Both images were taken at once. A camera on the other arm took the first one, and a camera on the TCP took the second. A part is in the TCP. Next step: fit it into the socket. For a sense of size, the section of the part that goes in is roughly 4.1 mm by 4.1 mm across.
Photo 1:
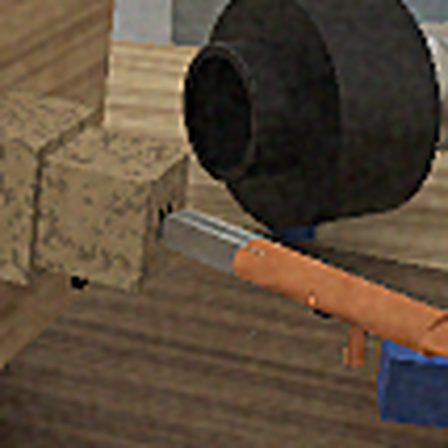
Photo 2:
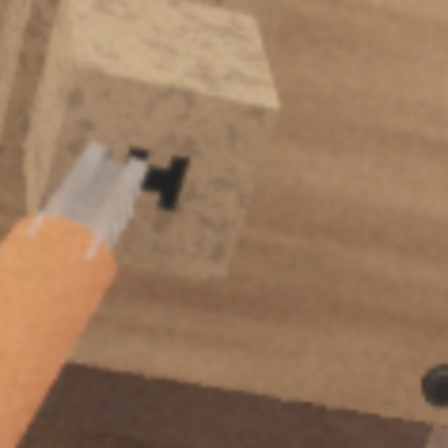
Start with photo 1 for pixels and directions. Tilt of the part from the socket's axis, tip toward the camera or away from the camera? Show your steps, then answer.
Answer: If it were straight, the part would be seen about 72° from end-on
It's seen about 54° from end-on
Its rear end leans 72 - 54 = 18° toward the camera, so its tip points away from the camera
=> away

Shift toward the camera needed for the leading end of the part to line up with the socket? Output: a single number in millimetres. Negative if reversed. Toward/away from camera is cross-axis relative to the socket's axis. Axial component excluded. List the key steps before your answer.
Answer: Photo 1: tip at (168, 223), socket at (164, 219)
Photo 2: tip at (117, 170), socket at (152, 179)
Let g be the gap along the axis, d the offset away from photo 1's camera, and s the offset downward in photo 1
s ≈ 0.3 mm
In photo 1 it looks 0.5 mm out along the axis: 0.95 g + 0.31 d = 0.5
In photo 2 it looks -2.3 mm across the axis (right is positive): 0.68 d - 0.73 s = -2.3
Solving: g = 1.5 mm, d = -3.1 mm
=> -3.1

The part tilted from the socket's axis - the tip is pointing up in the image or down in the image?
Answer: up
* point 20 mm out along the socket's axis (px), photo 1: (313, 257)
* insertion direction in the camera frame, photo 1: [-0.93, -0.17, 0.34]
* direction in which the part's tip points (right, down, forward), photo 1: [-0.75, -0.20, 0.63]
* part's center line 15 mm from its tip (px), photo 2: (56, 264)
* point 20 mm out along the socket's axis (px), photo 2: (178, 344)
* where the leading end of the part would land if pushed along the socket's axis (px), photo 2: (115, 158)
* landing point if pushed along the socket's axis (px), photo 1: (156, 220)

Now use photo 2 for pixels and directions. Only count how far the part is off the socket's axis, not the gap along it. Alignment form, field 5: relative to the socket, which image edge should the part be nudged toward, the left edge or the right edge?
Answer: Right edge
